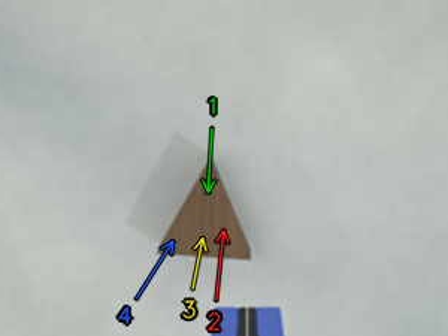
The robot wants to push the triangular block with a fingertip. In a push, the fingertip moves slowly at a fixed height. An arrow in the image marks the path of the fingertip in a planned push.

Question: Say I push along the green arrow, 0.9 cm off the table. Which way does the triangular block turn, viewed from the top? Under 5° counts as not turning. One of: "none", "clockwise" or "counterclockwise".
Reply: none
